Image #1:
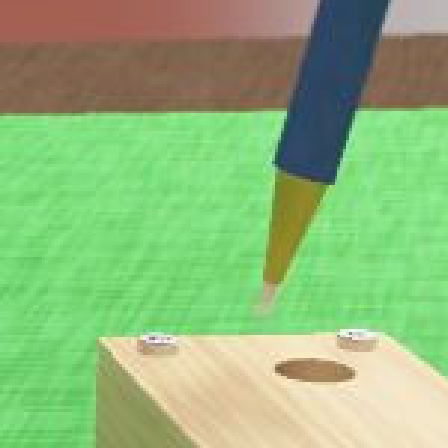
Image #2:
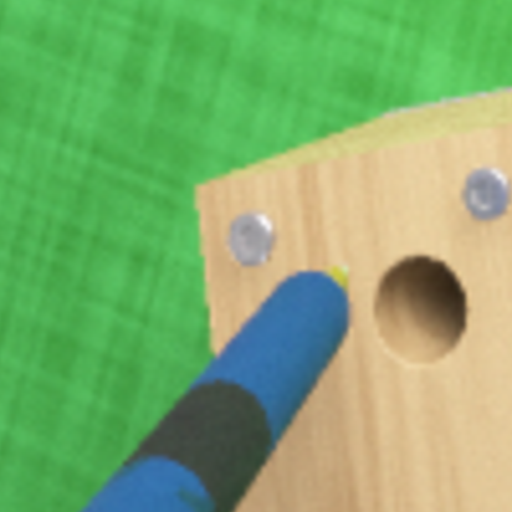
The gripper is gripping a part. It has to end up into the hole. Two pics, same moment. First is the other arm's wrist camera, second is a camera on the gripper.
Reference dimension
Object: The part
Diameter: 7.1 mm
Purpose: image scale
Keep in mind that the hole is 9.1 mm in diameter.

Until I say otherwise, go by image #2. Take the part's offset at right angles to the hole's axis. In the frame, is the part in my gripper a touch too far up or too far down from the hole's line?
up
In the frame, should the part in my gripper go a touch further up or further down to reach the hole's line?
down
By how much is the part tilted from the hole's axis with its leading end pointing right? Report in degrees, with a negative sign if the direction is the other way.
-12
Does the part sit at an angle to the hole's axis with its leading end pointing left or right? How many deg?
12 degrees left
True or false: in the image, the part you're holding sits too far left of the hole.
True
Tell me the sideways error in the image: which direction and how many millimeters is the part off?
Left, 5.7 mm
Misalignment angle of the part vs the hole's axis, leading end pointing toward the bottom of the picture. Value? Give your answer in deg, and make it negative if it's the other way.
-1
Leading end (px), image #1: (261,317)
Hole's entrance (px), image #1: (314,370)
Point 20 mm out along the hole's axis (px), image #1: (331,182)
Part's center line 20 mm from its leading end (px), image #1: (315,134)
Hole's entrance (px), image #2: (419,310)
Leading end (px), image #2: (344,268)
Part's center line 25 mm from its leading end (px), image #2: (283,350)
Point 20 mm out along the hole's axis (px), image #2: (332,371)
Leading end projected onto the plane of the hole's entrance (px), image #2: (363,257)
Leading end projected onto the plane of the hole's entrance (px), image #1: (257,358)
